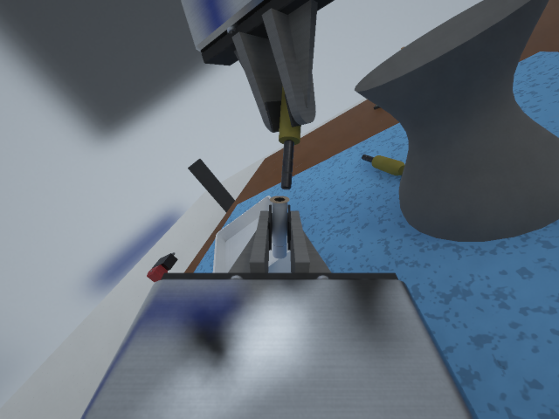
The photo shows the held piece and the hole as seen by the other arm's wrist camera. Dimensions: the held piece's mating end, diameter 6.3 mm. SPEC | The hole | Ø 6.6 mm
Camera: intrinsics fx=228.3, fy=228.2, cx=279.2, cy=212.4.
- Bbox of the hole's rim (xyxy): [274, 197, 285, 201]
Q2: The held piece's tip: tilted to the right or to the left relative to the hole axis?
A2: Left
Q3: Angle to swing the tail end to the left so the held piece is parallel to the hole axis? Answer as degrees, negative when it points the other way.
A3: 3.6
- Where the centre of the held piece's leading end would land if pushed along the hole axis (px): [285, 199]
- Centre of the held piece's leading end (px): [285, 189]
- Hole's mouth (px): [279, 199]
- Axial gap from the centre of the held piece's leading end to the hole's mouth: 7 mm
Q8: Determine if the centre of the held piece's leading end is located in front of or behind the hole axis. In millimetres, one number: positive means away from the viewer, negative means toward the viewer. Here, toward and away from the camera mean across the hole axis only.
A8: 0
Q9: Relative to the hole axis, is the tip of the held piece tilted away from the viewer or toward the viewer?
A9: Toward
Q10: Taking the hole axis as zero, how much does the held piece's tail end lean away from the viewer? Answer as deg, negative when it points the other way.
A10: 30.6
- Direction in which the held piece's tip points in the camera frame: [-0.07, 0.99, -0.09]
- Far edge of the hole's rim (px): [279, 197]
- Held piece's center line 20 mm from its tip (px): [288, 156]
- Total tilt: 30.8°
